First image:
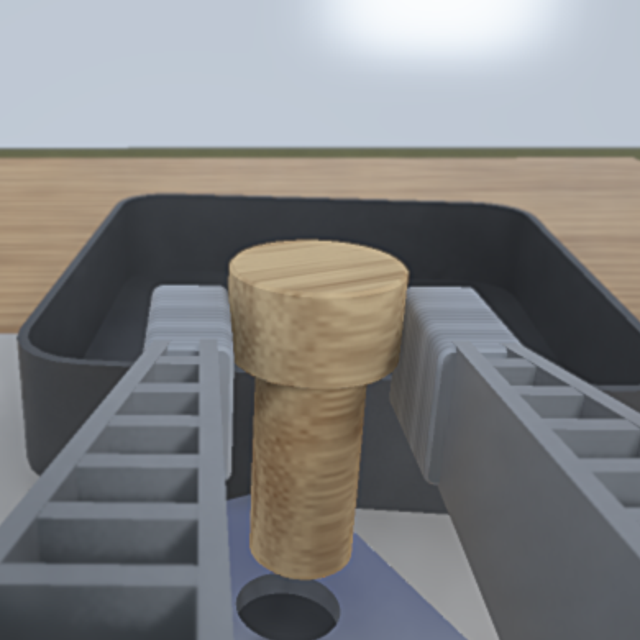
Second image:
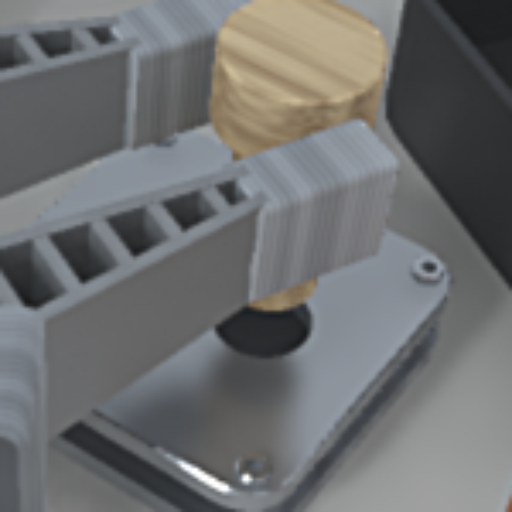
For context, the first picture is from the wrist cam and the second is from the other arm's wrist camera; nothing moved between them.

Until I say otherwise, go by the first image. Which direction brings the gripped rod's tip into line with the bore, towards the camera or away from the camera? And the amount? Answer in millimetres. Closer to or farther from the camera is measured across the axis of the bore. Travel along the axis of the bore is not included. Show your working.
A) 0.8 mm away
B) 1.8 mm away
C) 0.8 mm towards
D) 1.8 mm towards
The first image: lower end at x=299, y=550, bore at x=287, y=606
The second image: lower end at x=267, y=277, bore at x=261, y=319
Let g be the gap along the axis, d the offset away from the first image's camera, and s the offset to the right in the first image
s ≈ 1.4 mm
In the first image it looks 8.6 mm out along the axis: 0.76 g + 0.64 d = 8.6
In the second image it looks 0.0 mm across the axis (right is positive): 0.87 d + 0.49 s = 0.0
Solving: g = 12.0 mm, d = -0.8 mm
Answer: A

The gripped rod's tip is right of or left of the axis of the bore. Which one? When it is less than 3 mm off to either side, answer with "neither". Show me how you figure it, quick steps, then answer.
Lower end at x=299, y=550, bore at x=287, y=606
Gap along the axis ≈ 12.0 mm
Pushed straight in, it lands at x=296, y=610
Its miss has a component of 8.6 px right
Scale that way ≈ 6.09 px/mm
Offset = 8.6 / 6.09 = 1.4 mm
Answer: neither

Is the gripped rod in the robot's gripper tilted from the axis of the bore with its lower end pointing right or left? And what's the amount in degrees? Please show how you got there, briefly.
Lower end at x=299, y=550
30 mm back along its center line: x=310, y=381
If it were straight, that would be at x=310, y=381
The difference has a component of 0.2 px left
At about 6.91 px/mm, that's 0.2 / 6.91 = 0.0 mm
Its top leans asin(0.0 / 30) = 0° that way
Answer: 0 degrees

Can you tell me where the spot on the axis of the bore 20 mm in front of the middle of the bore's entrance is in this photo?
x=293, y=504

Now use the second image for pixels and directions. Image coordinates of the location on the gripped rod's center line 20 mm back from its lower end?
x=280, y=188

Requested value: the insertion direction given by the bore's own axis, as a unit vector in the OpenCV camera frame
[-0.02, 0.63, 0.78]

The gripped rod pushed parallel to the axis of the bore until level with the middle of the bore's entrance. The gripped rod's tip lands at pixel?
x=260, y=326
